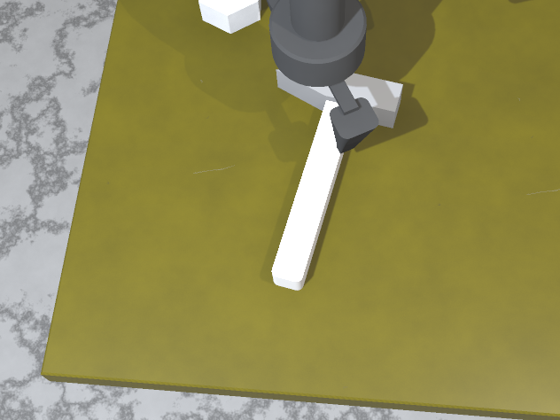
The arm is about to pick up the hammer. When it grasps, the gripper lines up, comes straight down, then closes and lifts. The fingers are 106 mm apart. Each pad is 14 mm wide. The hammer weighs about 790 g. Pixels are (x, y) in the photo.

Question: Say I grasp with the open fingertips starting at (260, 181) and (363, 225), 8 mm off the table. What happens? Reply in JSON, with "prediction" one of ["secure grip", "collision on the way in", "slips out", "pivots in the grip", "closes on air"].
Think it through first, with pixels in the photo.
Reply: Way in: clear.
The fingers overlap it by 16 mm from their tips.
Width at the pads: 30 mm
Once gripped, the pads press on it about 10° from head-on.
Weight: about 790 g
Center of mass: (345, 103), 107 mm horizontally from the middle of where it's gripped
That's more twist than the pads can resist.
Answer: {"prediction": "pivots in the grip"}
